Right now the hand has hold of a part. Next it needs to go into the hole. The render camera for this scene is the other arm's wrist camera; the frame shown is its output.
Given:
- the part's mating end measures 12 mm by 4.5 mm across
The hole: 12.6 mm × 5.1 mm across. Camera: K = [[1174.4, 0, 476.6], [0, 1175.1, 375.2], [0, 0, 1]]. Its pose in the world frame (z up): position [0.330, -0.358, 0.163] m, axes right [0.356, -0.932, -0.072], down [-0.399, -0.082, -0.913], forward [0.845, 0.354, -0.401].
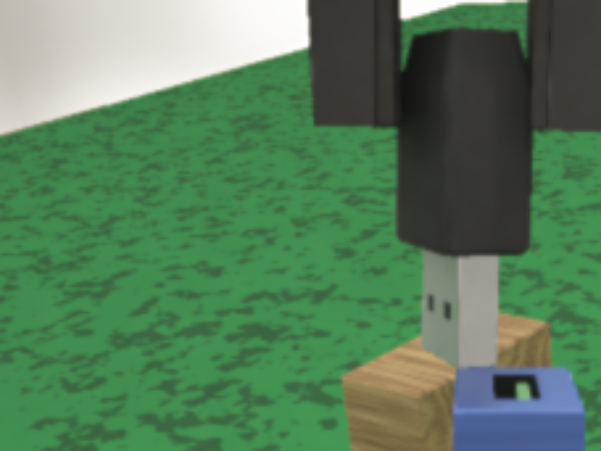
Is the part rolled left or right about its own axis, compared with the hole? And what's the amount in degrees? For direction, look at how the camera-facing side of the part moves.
right, 21°
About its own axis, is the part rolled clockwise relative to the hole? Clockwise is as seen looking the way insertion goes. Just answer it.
no
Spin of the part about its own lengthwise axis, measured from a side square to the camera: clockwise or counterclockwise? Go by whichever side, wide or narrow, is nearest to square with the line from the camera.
counterclockwise
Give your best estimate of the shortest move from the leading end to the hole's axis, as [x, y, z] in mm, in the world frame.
[5.5, -4.7, -1.1]
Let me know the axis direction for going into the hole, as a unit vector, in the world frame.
[-0.21, 0.00, -0.98]
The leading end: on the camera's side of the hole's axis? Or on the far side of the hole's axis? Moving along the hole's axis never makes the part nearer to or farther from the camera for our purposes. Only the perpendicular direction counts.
camera's side
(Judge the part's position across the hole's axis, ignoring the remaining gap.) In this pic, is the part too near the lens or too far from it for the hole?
Too near
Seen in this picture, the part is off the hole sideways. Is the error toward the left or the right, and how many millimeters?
Toward the left, 6.4 mm
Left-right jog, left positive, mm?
-6.4 mm
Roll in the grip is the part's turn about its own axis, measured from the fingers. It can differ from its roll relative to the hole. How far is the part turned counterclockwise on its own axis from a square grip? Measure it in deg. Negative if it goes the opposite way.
21
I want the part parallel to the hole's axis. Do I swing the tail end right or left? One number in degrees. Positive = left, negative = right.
1
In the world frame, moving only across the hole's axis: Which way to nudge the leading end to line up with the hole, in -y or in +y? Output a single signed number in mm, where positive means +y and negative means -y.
-4.7
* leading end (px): (458, 358)
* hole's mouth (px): (515, 386)
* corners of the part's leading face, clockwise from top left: (421, 348), (458, 347), (497, 367), (457, 370)
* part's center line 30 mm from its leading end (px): (463, 72)
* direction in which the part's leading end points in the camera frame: [-0.02, 0.98, 0.21]
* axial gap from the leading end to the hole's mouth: 4.0 mm
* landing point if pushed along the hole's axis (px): (458, 393)
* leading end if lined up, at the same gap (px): (515, 351)
